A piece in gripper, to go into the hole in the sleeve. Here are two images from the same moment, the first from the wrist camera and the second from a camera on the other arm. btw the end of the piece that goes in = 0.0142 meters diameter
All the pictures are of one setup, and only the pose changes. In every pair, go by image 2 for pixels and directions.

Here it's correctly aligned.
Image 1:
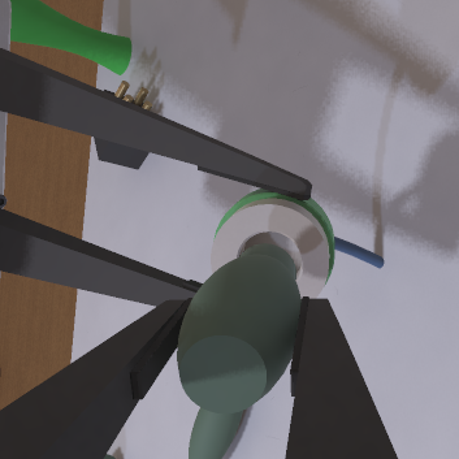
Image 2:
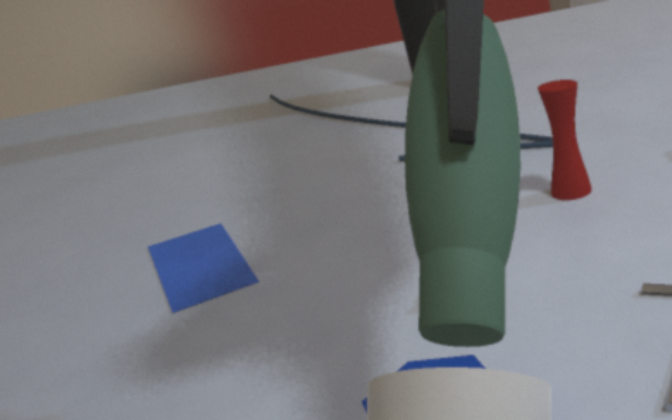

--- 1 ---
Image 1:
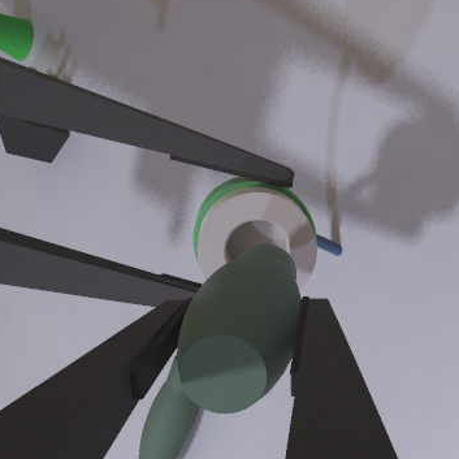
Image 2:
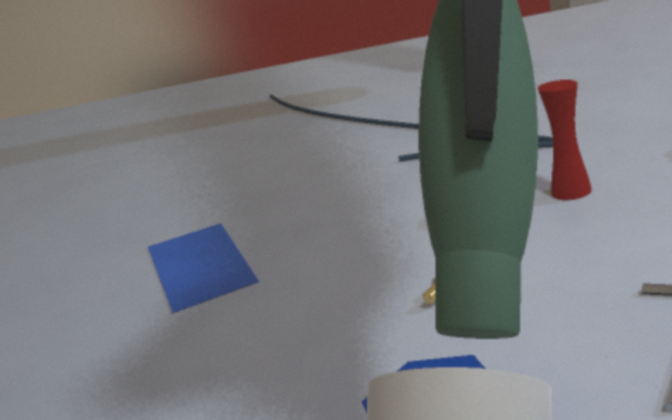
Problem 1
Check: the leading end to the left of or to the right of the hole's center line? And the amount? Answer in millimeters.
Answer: 3 mm right

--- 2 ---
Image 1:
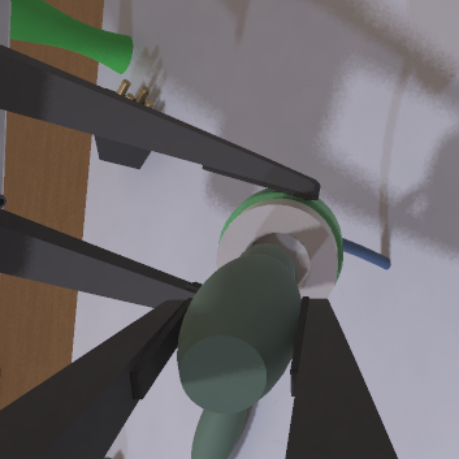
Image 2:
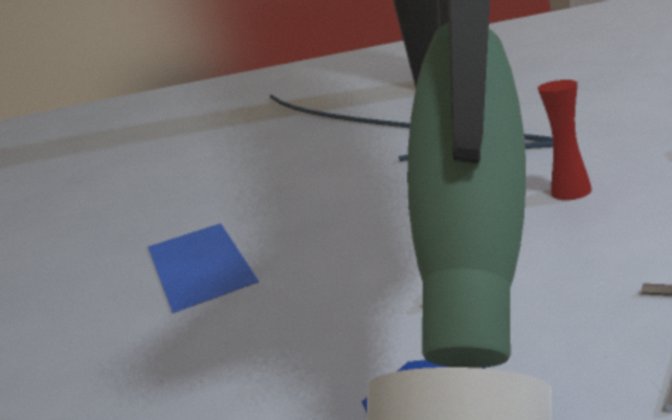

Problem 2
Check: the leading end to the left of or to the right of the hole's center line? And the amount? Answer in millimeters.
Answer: 1 mm right

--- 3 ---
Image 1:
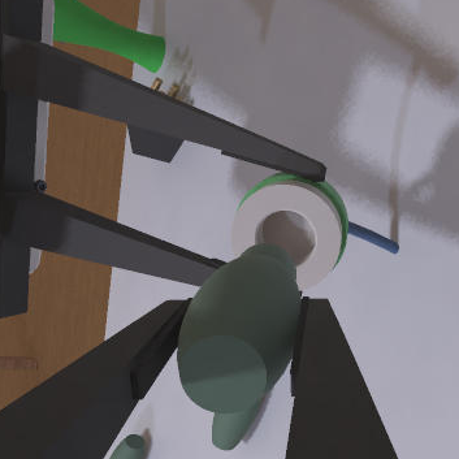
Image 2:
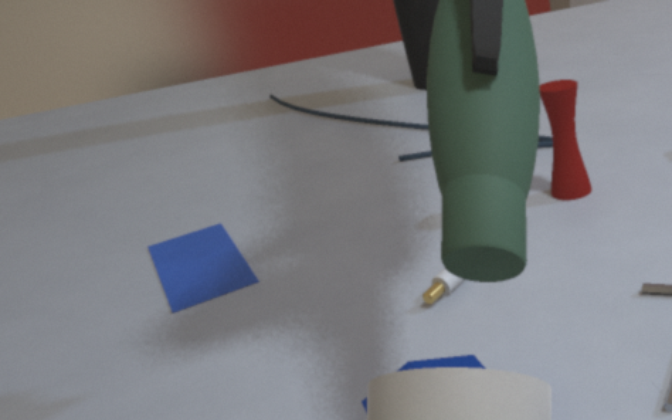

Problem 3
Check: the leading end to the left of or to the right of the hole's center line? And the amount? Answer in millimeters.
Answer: 4 mm right
